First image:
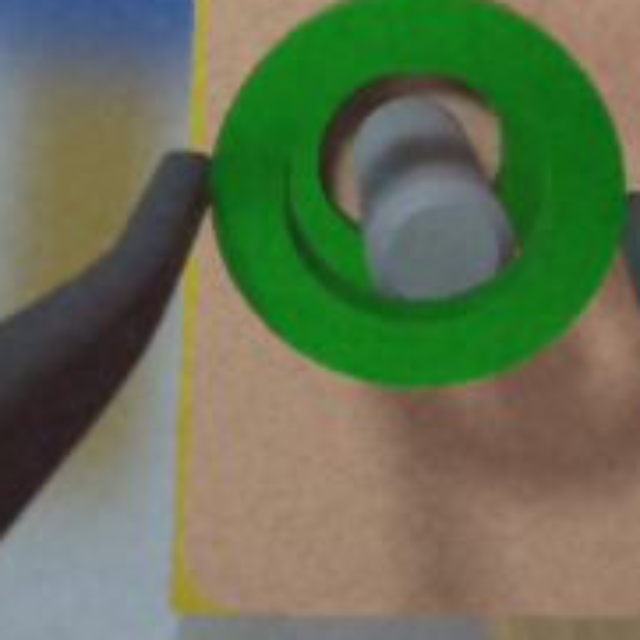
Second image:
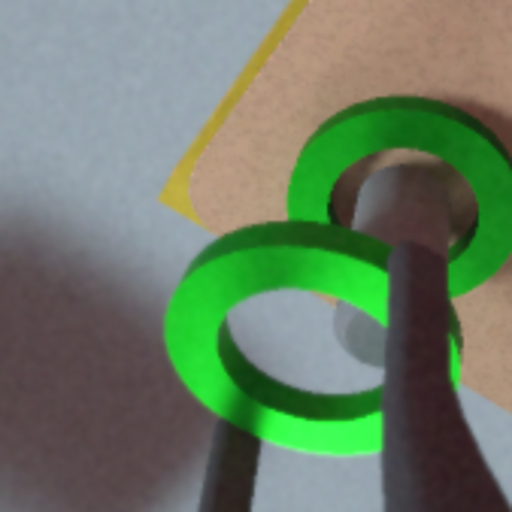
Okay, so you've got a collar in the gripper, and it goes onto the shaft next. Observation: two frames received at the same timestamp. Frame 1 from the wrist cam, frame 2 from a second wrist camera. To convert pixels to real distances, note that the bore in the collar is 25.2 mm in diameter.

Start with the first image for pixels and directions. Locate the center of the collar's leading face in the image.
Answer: [417, 182]
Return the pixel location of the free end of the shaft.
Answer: [442, 257]
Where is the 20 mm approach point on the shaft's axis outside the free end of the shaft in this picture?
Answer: [472, 357]
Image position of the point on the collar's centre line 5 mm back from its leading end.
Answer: [417, 200]
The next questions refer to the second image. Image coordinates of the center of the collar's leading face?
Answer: [318, 332]
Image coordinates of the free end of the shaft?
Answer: [387, 338]
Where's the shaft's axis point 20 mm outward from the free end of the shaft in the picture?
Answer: [373, 452]
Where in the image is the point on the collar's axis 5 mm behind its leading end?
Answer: [310, 359]
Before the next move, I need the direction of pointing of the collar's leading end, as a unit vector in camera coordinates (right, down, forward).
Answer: [0.15, -0.62, 0.77]
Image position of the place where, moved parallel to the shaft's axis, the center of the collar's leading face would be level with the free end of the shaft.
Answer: [320, 322]
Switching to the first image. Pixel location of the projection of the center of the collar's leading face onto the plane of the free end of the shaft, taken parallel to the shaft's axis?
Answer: [415, 175]
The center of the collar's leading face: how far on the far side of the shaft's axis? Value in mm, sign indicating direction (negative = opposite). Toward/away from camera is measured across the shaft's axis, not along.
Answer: -9.5
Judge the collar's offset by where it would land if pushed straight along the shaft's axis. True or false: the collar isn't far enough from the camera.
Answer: True
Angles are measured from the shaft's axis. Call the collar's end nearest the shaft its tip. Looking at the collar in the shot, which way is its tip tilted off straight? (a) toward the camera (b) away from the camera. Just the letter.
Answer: b
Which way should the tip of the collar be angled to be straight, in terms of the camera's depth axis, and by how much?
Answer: Toward the camera, 2°
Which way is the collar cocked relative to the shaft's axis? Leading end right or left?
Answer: Right
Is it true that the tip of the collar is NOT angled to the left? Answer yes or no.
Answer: yes
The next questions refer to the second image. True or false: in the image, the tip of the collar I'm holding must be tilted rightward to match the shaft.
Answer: False
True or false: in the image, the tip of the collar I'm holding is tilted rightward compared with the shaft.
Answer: True
